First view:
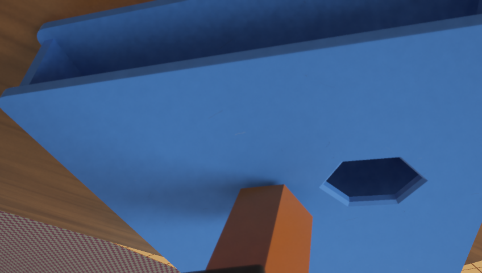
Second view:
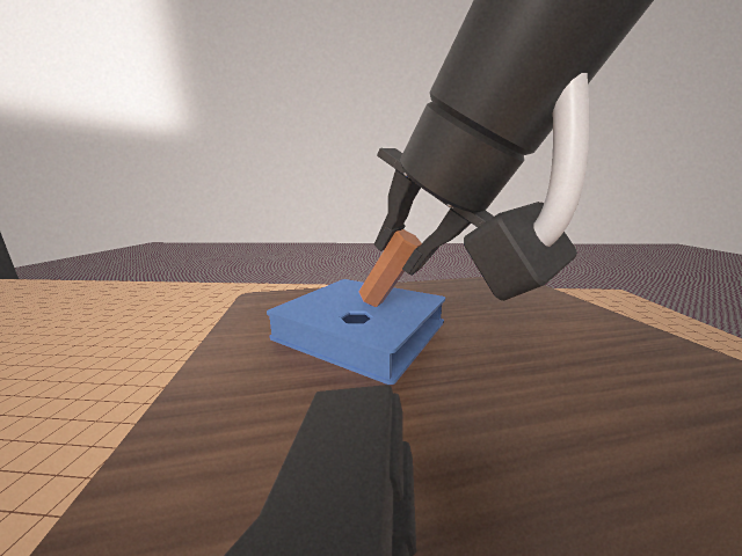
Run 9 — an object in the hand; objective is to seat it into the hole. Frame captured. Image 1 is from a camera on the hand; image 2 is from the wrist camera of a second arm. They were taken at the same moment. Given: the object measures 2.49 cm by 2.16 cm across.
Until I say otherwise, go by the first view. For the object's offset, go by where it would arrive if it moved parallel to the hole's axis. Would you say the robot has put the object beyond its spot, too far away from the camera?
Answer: Yes

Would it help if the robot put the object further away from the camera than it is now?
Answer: No

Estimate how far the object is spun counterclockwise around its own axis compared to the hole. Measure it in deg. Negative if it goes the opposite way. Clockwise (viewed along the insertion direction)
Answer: 1

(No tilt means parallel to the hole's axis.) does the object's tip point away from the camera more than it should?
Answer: yes

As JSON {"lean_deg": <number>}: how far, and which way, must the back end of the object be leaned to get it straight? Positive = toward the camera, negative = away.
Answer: {"lean_deg": -33}

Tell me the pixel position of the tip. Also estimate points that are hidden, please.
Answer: [269, 217]

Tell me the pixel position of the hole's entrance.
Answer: [371, 184]

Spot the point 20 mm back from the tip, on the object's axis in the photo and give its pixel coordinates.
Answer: [258, 260]

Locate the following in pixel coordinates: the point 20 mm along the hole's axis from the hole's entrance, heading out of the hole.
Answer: [380, 255]

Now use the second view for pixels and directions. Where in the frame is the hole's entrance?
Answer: [356, 316]

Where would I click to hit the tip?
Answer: [370, 297]

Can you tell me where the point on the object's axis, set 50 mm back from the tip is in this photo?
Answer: [397, 256]

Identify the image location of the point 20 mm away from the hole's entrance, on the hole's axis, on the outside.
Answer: [355, 294]

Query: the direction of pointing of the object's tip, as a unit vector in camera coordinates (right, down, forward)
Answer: [-0.45, 0.72, 0.52]

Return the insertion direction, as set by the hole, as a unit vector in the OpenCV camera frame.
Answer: [0.01, 0.96, 0.28]

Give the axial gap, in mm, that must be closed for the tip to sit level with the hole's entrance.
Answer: 6.6 mm

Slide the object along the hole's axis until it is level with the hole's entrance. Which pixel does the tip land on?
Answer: [370, 304]

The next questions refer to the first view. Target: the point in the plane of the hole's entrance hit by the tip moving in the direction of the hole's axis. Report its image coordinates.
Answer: [270, 197]

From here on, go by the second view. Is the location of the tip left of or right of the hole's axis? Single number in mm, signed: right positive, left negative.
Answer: 12.6
